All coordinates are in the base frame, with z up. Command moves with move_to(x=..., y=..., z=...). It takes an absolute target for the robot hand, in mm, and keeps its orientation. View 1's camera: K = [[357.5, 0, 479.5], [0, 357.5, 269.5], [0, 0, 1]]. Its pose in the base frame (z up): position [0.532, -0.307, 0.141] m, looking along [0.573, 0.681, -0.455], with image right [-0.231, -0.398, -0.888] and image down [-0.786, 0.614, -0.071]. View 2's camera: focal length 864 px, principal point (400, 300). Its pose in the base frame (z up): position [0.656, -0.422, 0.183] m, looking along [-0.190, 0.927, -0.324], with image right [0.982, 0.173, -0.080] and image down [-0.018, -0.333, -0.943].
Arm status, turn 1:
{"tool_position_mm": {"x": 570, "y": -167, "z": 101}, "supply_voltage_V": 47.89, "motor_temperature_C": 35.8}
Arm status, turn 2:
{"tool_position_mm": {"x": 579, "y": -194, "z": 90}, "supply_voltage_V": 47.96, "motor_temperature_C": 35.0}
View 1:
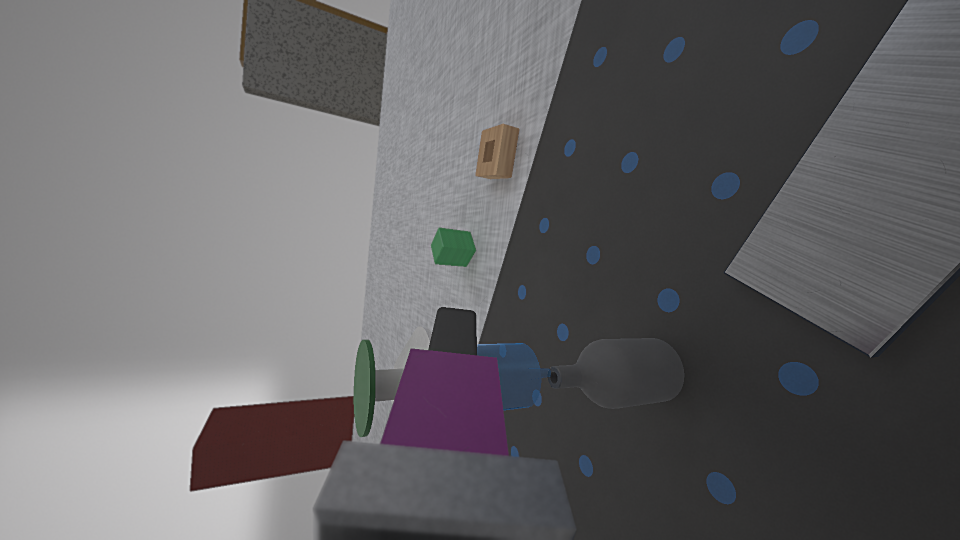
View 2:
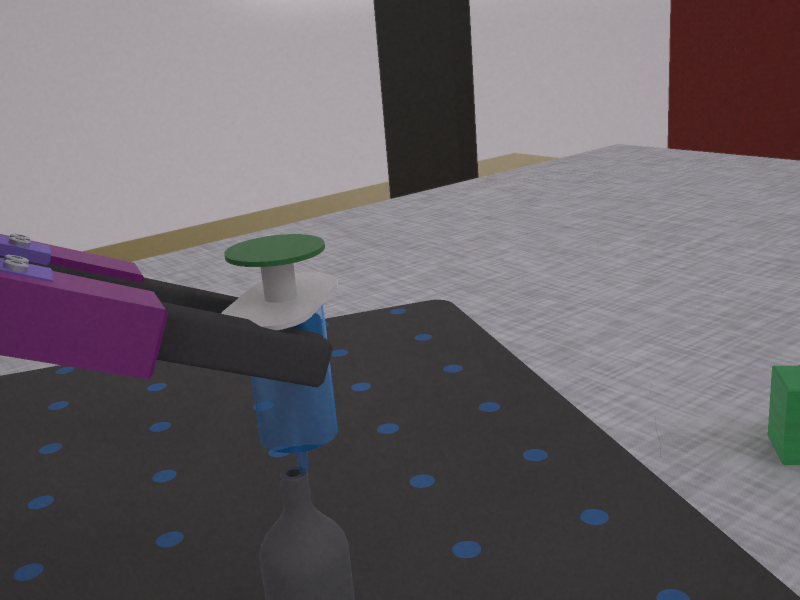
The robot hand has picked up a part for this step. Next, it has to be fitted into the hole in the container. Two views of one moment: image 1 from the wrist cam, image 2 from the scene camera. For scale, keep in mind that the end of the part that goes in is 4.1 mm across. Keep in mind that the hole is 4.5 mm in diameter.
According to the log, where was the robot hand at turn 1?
{"x": 570, "y": -167, "z": 101}
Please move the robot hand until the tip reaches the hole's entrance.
move_to(x=576, y=-196, z=90)
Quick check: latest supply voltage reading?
47.96 V
